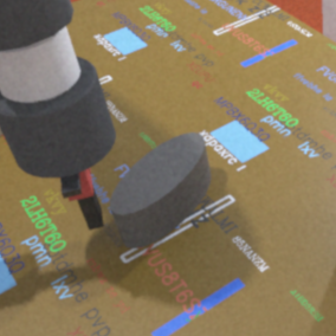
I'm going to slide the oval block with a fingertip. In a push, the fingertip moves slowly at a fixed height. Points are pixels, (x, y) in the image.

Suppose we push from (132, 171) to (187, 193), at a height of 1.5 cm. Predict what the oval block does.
It slides, and turns clockwise by about 35° (seen from above).
